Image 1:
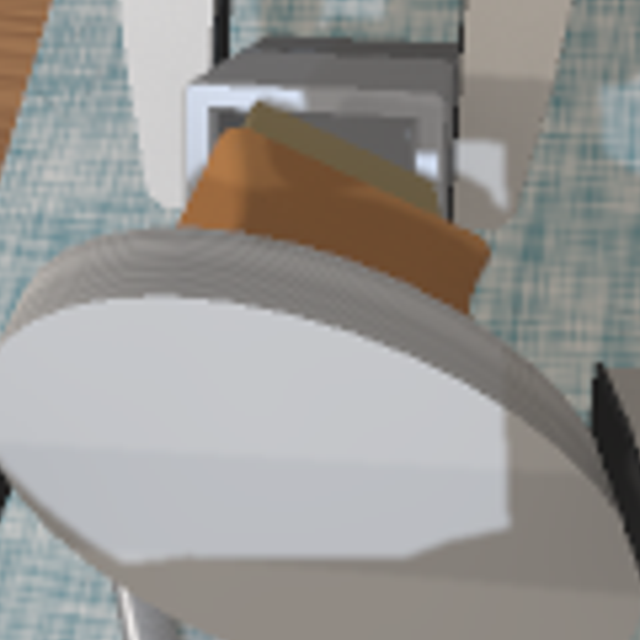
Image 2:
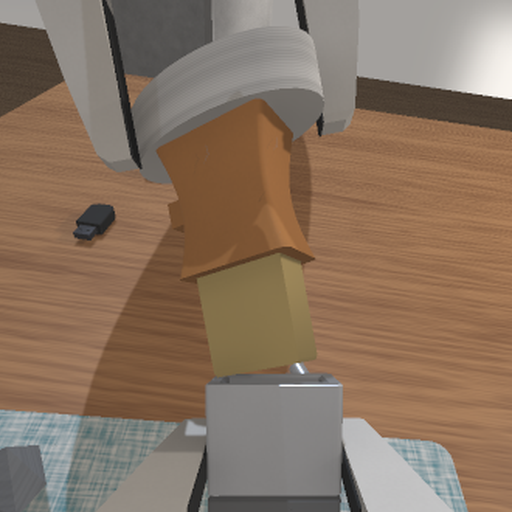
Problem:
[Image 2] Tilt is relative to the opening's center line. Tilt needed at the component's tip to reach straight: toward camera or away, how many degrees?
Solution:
Away, 6°
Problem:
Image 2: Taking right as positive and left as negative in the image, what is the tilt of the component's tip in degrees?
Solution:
10°
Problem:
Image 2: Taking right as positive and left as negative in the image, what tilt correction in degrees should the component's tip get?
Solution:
-10°
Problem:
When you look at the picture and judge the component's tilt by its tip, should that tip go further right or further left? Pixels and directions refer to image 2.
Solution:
The tip should go further left.
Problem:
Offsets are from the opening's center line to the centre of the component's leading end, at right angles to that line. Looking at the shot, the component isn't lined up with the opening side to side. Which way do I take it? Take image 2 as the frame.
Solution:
Right
